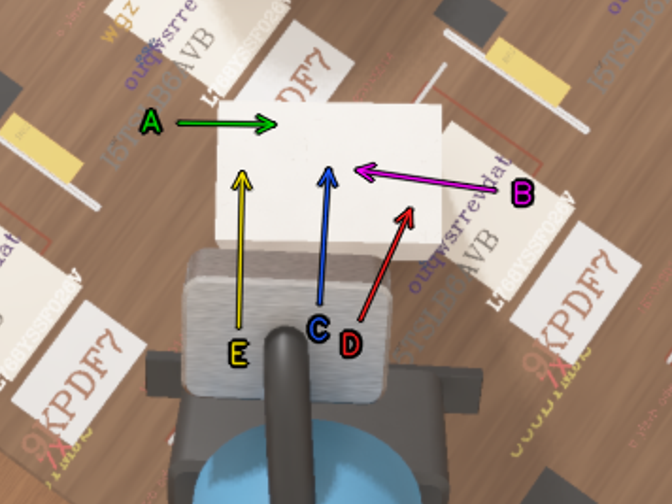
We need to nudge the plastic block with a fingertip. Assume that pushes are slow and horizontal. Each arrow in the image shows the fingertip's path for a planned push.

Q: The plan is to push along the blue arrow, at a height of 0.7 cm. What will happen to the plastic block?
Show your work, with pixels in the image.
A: The push goes from (319, 303) to (328, 169).
In the image, it goes mostly up.
The center of mass is at (327, 184). Projected to the push's height, it's at (327, 194).
The push's line passes through the center of mass.
Pushing up, through the center of mass, slides it with almost no turn.
Answer: It slides along with almost no turn.
